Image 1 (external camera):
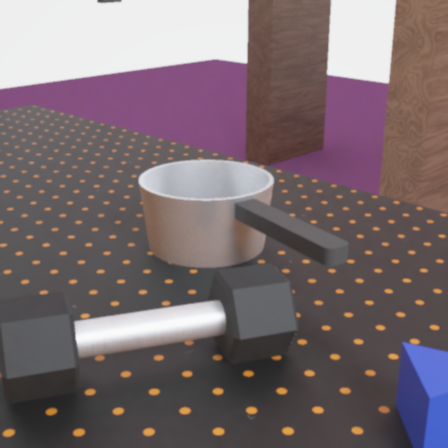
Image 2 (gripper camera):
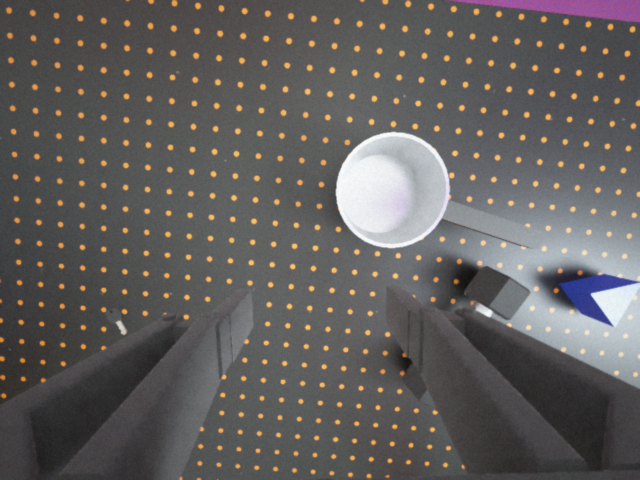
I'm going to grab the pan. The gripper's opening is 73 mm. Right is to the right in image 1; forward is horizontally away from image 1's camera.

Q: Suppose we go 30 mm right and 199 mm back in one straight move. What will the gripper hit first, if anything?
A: Nothing
